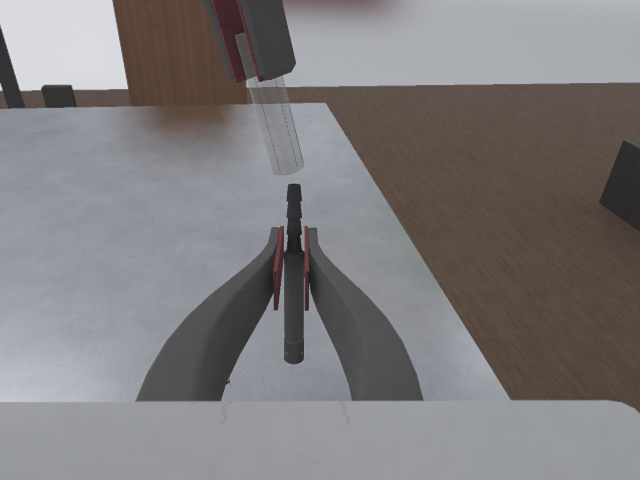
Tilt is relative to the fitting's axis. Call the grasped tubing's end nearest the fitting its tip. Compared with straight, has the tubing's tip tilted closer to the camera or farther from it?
Farther from the camera.

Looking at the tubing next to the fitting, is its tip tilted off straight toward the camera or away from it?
Its tip is tilted off away from the camera.

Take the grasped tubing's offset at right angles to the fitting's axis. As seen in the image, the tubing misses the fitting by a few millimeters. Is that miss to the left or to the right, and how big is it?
To the left, 2 mm

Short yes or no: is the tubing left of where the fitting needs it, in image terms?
Yes

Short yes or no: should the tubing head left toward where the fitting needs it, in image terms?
No

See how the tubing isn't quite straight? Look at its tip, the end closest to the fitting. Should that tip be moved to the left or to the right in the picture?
Left

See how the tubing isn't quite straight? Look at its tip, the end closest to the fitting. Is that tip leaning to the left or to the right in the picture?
Right

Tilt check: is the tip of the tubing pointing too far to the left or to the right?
right

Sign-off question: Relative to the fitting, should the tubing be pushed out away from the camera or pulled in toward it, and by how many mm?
Out away from the camera, 6 mm

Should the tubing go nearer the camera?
No
